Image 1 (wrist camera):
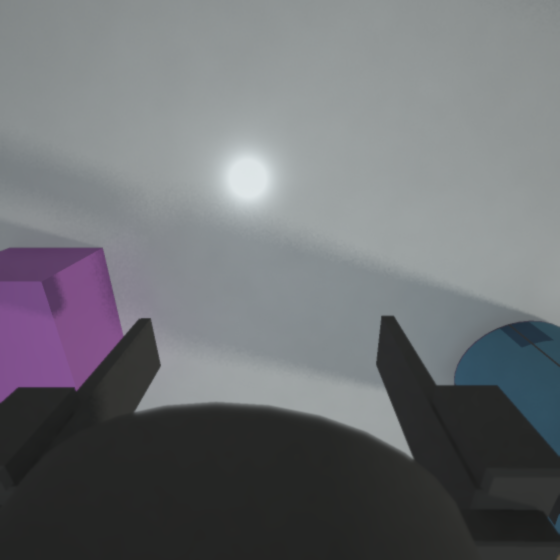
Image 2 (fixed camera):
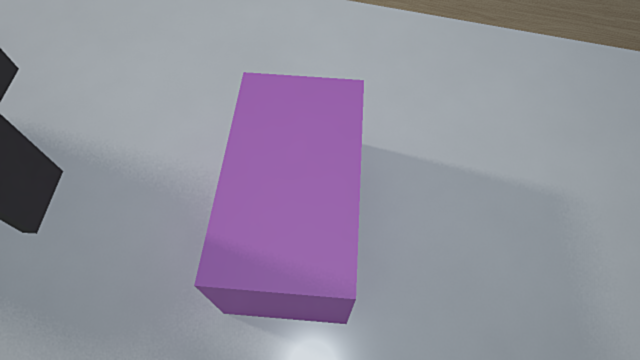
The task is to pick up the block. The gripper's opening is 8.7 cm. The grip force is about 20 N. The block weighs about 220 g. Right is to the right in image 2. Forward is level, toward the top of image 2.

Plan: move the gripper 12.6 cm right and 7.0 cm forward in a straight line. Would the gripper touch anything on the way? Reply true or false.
false
